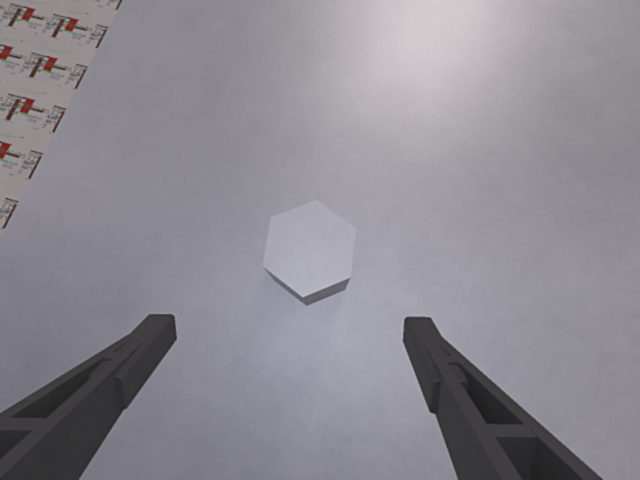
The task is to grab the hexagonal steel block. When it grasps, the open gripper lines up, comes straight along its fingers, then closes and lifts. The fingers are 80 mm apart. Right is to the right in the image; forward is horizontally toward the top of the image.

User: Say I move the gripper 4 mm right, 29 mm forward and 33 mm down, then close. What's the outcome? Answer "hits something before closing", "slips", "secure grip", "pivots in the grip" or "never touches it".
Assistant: secure grip

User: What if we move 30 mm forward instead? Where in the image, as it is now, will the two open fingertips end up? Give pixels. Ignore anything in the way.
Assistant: [184, 243] and [398, 245]

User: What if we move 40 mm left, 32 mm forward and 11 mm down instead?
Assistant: [94, 245] and [292, 247]

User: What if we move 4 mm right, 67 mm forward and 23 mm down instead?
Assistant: [217, 178] and [393, 179]
